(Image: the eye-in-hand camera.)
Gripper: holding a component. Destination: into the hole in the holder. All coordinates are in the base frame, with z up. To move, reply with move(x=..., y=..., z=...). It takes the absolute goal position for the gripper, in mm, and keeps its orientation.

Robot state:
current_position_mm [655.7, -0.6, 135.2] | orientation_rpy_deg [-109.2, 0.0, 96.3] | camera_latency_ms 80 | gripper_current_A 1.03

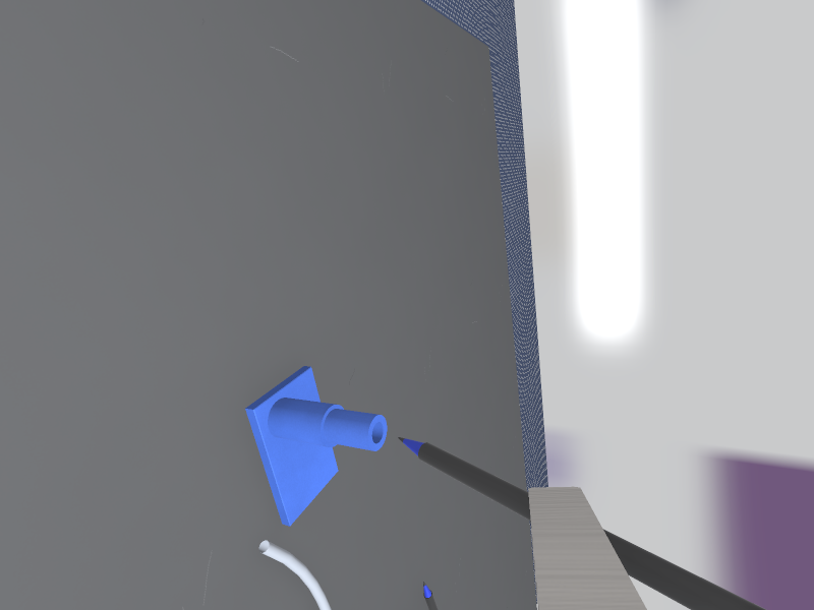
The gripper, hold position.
move(x=655.7, y=-0.6, z=135.2)
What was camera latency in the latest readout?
80 ms
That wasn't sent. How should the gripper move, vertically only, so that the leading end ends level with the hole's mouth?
move(x=655.7, y=-0.6, z=123.5)
